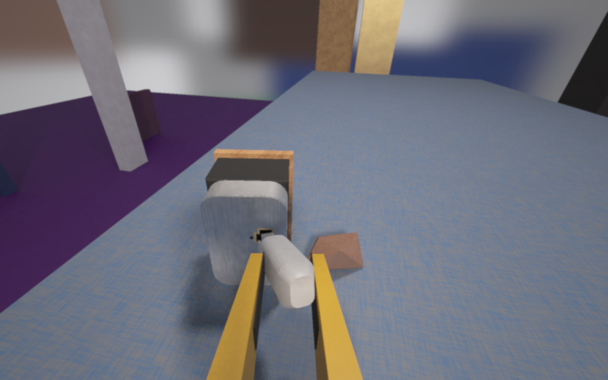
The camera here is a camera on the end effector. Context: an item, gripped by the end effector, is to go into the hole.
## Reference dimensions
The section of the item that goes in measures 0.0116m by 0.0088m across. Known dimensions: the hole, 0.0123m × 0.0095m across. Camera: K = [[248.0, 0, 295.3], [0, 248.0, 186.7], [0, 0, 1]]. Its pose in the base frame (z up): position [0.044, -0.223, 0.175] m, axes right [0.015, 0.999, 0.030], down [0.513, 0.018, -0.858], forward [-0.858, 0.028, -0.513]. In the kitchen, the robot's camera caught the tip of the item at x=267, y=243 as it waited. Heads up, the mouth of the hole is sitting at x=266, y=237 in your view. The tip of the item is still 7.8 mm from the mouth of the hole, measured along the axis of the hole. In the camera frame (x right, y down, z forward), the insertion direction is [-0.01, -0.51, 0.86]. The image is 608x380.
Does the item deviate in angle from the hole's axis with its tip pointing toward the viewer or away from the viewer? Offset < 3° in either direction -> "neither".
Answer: Away
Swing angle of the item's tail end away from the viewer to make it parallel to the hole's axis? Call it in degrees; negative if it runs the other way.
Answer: 26
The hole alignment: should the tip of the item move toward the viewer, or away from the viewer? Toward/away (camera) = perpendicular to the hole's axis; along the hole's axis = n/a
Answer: Away
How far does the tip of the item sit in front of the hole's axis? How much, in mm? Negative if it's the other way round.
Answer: 3.3
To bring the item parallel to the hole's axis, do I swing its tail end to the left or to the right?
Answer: Left
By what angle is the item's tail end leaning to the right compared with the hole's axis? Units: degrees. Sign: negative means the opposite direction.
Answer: 15
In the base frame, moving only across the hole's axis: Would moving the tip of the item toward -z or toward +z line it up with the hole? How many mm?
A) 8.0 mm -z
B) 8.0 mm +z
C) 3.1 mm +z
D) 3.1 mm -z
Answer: D
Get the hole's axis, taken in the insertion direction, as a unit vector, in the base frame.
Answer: [-1.00, 0.00, 0.00]
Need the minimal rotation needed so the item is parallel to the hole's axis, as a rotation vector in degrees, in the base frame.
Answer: [0, 24, -19]
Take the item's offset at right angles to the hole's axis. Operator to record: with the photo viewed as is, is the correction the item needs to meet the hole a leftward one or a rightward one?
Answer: Leftward
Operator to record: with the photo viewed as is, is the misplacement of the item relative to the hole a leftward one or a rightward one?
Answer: Rightward
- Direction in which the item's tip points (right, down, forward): [-0.34, -0.11, 0.94]
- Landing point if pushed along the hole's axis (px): x=268, y=233
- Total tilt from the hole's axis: 30°
